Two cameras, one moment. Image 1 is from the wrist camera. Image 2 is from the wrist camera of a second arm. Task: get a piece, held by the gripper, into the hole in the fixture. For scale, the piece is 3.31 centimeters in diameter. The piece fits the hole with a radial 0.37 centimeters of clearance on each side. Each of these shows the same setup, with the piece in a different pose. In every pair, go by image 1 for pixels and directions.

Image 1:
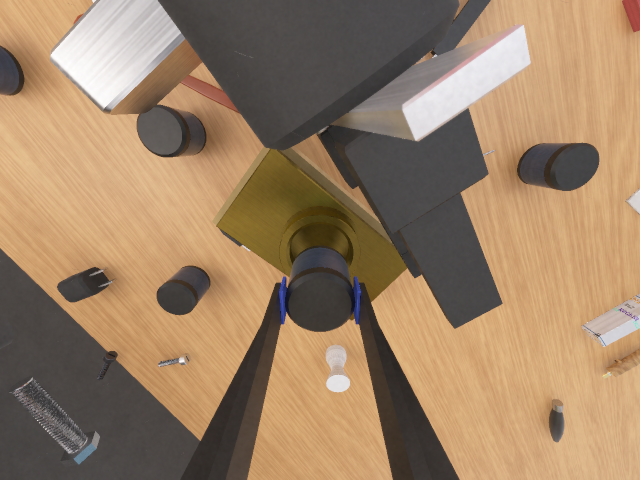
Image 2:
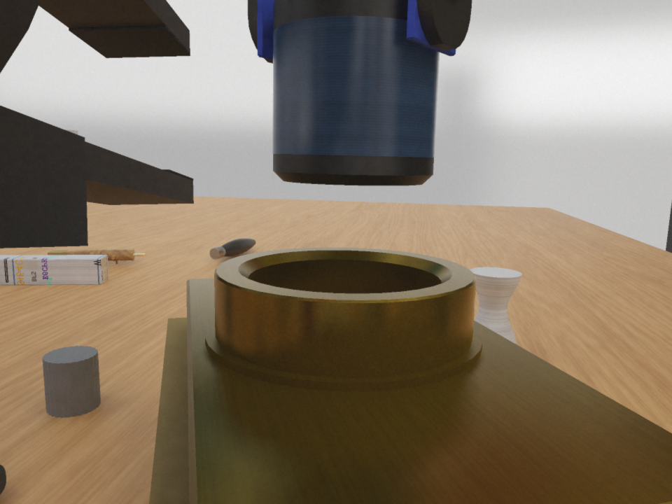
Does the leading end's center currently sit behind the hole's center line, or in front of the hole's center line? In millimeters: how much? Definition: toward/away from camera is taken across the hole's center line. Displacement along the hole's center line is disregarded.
2.2 mm behind

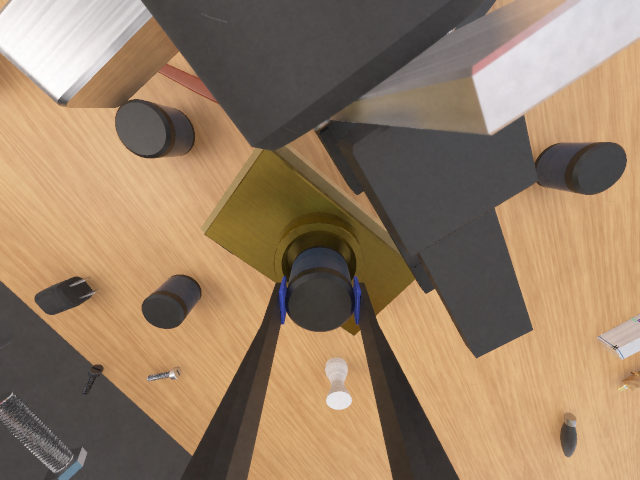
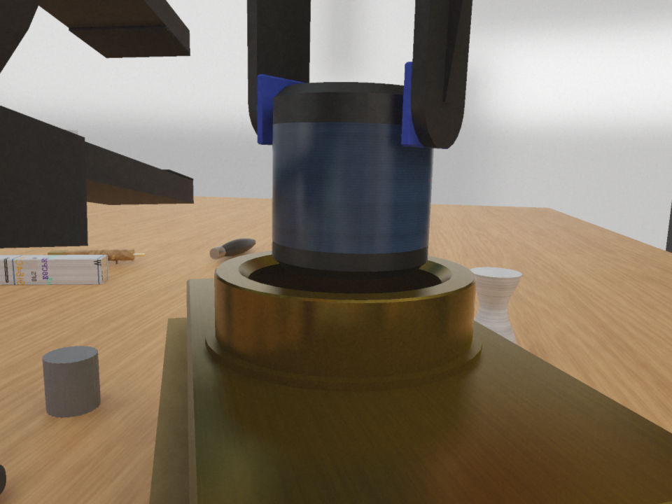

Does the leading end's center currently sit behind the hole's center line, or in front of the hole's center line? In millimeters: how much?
2.5 mm behind

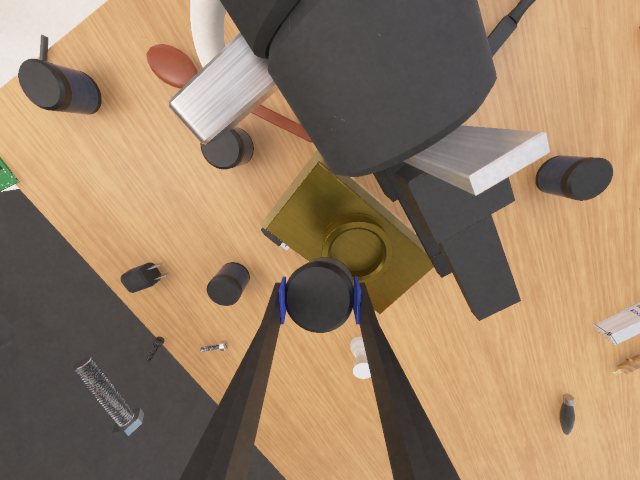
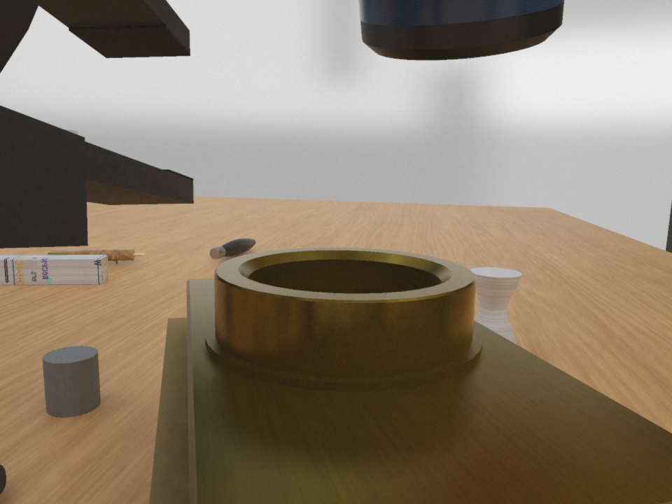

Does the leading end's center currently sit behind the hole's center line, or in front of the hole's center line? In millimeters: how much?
3.6 mm in front

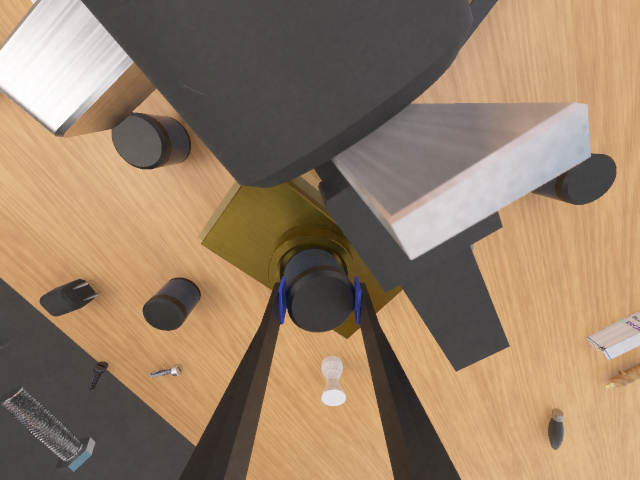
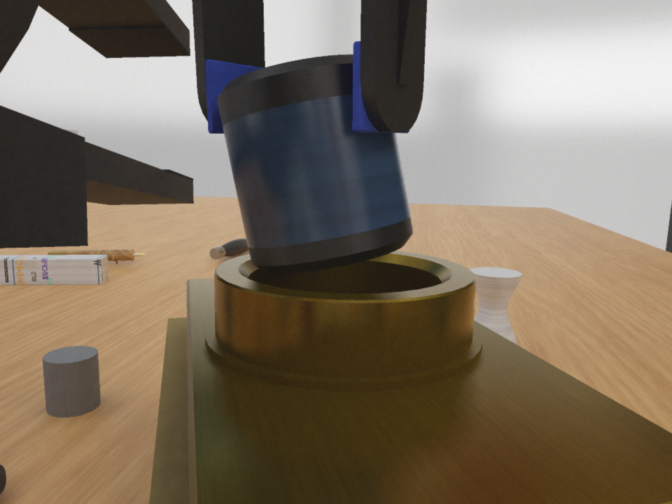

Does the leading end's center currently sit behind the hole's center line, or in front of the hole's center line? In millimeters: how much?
4.3 mm in front

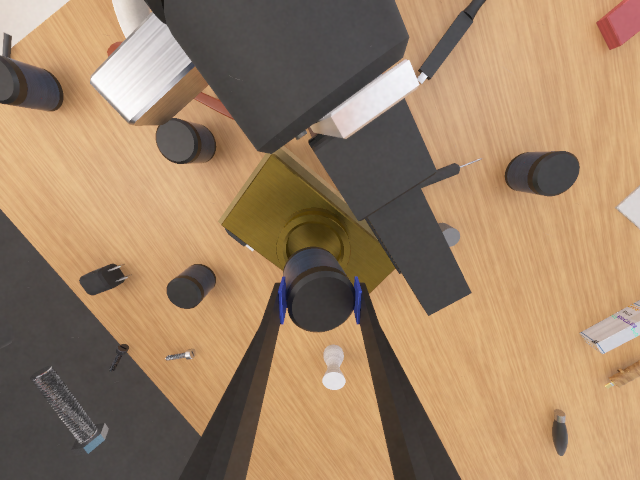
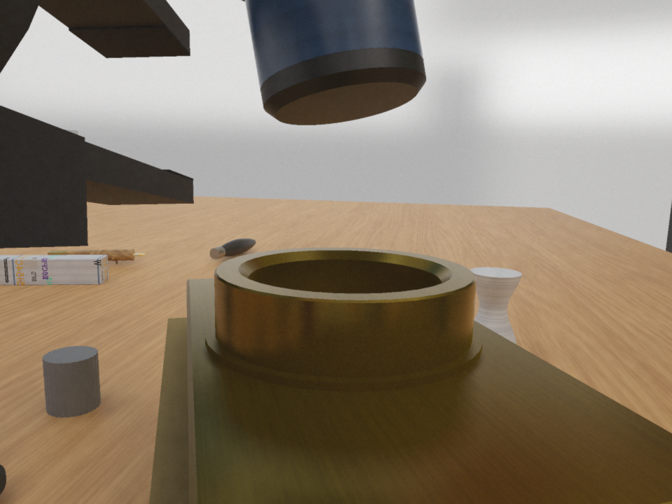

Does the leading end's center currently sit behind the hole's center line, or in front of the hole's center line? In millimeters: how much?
0.2 mm behind

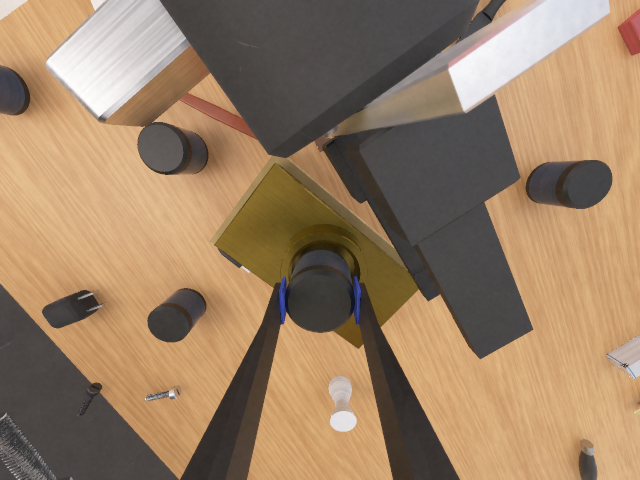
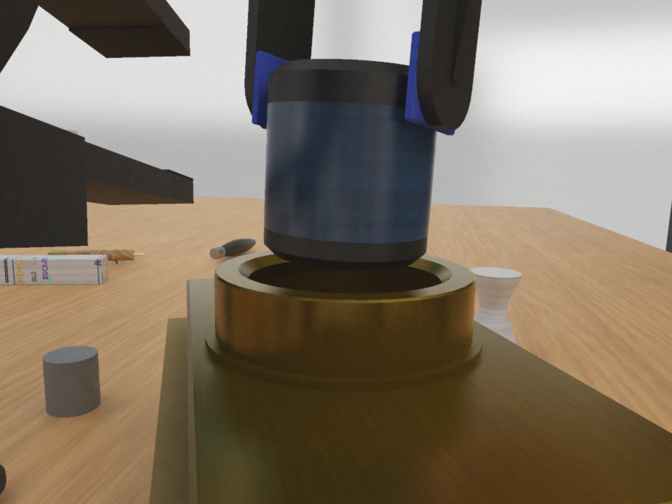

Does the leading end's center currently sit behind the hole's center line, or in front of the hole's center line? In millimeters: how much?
2.3 mm in front
